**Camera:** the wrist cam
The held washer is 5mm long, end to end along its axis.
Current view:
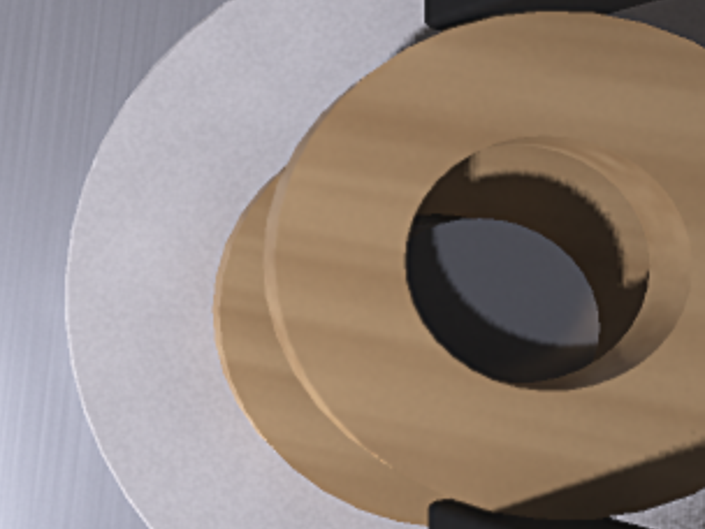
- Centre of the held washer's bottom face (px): [512, 263]
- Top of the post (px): [479, 323]
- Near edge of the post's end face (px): [365, 316]
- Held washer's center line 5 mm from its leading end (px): [542, 262]
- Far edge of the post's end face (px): [599, 331]
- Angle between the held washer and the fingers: 29.8°
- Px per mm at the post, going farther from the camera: 10.1
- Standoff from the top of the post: 1 mm
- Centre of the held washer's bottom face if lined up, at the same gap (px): [484, 324]
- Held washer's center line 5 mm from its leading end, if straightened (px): [542, 262]
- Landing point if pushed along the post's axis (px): [506, 263]
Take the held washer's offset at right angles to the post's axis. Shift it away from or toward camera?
Toward
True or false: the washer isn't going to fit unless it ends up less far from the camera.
True
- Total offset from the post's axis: 7 mm
